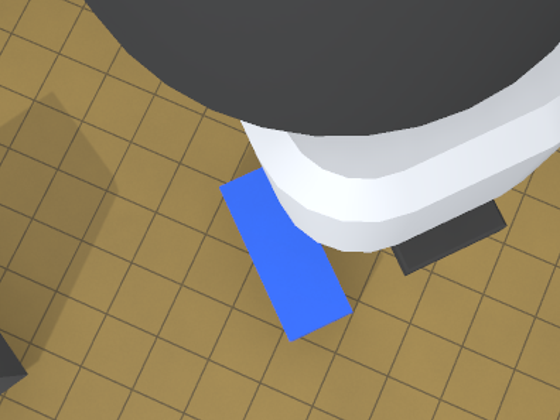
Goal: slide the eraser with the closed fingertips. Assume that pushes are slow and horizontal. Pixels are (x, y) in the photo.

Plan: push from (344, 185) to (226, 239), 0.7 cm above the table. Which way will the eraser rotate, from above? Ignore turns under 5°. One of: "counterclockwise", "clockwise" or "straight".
counterclockwise
